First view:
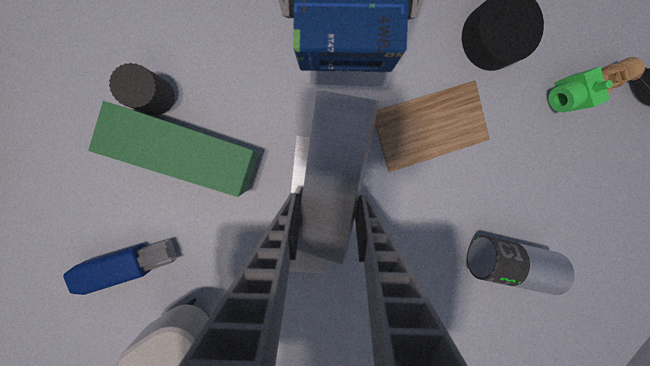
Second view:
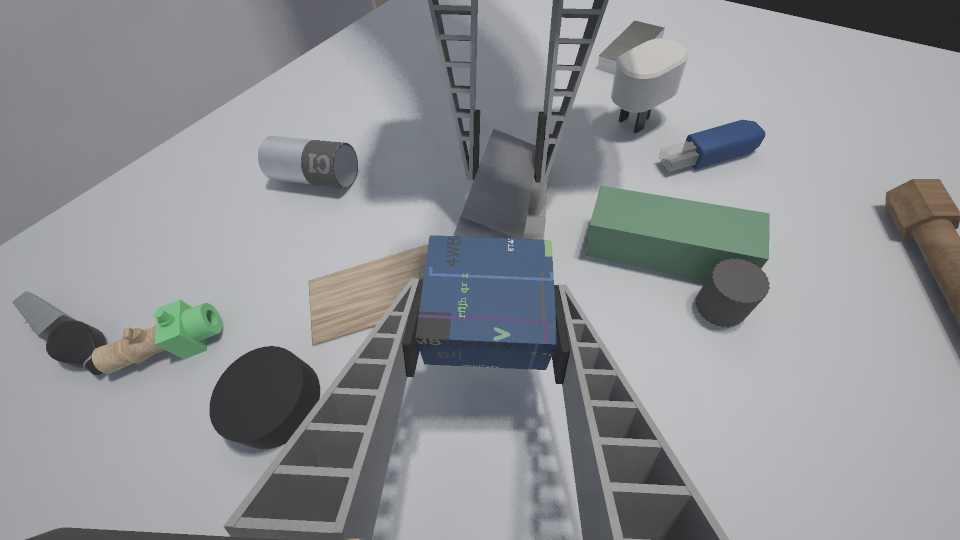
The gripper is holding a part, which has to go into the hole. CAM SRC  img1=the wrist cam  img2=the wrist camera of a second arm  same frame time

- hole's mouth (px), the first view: (349, 65)
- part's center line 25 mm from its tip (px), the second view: (497, 200)
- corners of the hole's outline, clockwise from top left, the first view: (318, 60), (383, 61), (378, 69), (319, 68)
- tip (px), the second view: (487, 237)
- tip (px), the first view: (348, 95)
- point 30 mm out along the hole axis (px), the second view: (489, 195)

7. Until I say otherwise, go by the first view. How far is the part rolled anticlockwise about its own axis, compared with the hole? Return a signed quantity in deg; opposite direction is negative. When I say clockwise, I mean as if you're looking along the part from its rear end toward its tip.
+17

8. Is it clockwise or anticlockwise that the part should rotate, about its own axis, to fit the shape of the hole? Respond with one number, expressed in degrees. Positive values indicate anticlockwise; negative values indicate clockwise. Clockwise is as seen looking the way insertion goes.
-17
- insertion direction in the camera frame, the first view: [0.02, -1.00, -0.06]

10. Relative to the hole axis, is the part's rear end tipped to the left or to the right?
left
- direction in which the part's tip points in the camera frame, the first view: [0.15, -0.93, -0.32]
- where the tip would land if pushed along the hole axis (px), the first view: (349, 67)
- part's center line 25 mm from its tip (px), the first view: (338, 154)

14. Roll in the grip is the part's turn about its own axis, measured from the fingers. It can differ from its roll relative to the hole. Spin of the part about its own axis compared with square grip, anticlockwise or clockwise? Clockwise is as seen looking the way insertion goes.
anticlockwise
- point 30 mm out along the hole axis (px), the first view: (347, 140)

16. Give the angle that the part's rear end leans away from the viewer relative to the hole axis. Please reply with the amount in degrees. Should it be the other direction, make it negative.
+15

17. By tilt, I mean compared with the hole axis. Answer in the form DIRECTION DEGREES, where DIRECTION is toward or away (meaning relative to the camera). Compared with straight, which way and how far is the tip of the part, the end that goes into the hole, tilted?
toward 15
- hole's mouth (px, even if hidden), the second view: (486, 259)
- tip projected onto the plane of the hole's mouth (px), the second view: (486, 263)

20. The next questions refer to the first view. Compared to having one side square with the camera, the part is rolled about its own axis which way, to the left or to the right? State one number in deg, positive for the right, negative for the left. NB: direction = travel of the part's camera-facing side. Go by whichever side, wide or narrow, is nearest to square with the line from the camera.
-14

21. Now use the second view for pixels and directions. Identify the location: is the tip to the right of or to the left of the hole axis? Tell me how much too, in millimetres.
right, 0.1 mm
